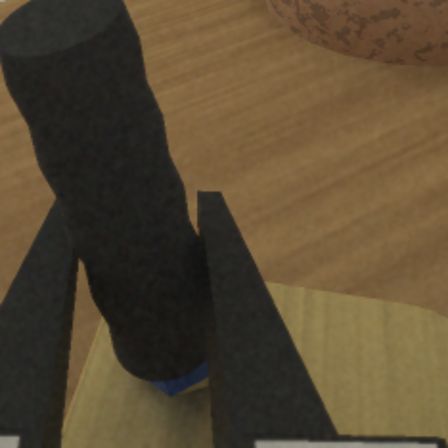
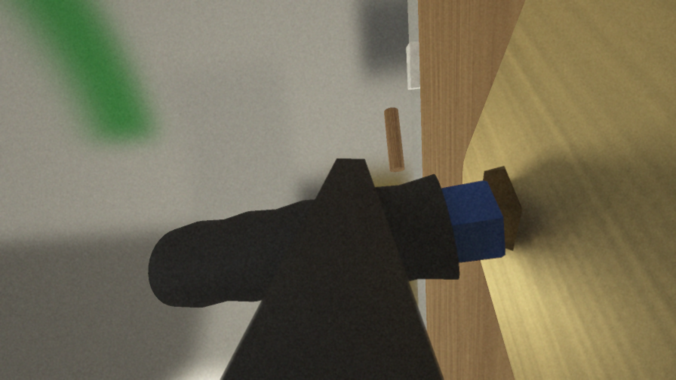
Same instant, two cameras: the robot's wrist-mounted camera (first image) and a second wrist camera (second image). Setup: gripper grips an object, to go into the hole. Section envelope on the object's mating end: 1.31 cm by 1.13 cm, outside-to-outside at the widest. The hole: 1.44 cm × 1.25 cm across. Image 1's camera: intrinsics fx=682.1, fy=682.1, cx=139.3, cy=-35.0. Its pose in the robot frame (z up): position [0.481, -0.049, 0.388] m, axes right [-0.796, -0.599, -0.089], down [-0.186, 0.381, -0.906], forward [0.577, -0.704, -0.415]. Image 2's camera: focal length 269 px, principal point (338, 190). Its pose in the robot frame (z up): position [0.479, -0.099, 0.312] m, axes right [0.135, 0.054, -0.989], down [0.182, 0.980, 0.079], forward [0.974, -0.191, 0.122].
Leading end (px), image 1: (177, 355)
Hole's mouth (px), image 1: (180, 351)
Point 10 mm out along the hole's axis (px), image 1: (175, 305)
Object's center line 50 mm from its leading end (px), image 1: (80, 80)
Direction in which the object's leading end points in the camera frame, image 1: [0.25, 0.88, 0.40]
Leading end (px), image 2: (490, 217)
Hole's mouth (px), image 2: (497, 207)
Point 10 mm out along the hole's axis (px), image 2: (432, 211)
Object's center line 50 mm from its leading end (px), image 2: (218, 260)
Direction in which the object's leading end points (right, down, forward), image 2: [0.95, -0.19, -0.24]
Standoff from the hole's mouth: 1.6 mm
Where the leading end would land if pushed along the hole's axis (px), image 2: (500, 216)
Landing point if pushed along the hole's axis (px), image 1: (178, 362)

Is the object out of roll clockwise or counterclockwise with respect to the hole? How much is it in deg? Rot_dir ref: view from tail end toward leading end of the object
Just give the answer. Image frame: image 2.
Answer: Counterclockwise, 5 degrees

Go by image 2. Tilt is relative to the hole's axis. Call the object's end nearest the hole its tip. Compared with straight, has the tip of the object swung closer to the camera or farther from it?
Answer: closer

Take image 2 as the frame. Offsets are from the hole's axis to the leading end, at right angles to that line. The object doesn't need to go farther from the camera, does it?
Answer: Yes, it does.

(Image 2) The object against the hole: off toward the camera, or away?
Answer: toward the camera

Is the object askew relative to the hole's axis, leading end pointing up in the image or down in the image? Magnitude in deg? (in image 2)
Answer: Up, 6 degrees

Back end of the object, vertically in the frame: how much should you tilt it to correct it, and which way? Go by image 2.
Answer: 6°, up

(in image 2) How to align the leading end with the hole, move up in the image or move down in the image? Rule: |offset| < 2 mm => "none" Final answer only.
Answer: none
